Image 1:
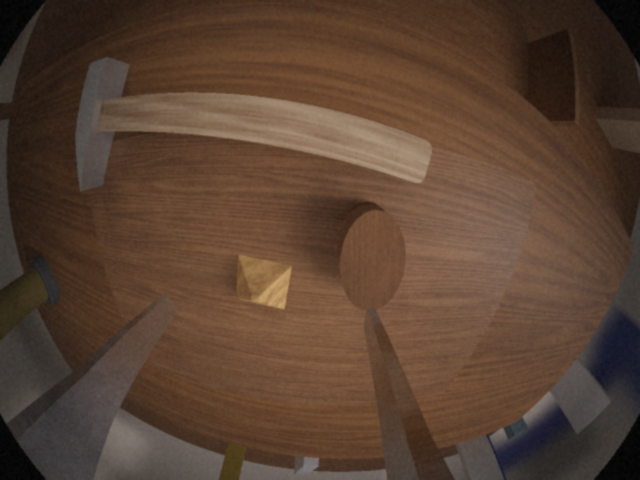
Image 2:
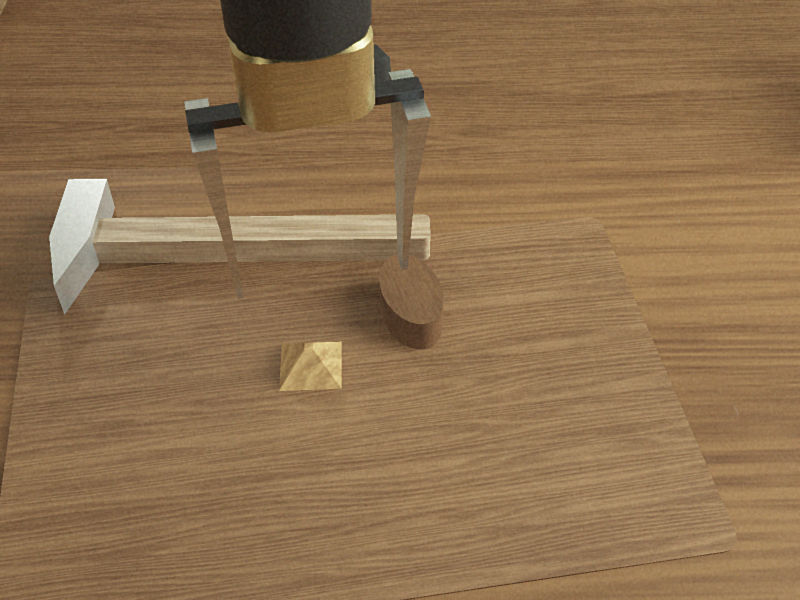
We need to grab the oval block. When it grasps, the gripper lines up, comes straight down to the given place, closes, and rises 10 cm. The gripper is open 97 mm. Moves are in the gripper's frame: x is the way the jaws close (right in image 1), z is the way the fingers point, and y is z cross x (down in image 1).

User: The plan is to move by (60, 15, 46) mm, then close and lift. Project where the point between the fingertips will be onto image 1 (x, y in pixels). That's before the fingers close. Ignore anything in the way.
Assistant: (367, 290)

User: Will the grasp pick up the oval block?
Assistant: Yes.

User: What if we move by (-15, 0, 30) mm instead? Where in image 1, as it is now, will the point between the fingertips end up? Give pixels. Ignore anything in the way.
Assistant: (246, 279)

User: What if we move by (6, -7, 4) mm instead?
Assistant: (270, 297)

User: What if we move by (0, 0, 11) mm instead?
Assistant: (263, 300)

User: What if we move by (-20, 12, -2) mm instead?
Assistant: (223, 331)

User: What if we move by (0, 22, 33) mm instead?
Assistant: (275, 308)

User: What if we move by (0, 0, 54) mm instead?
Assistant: (278, 263)
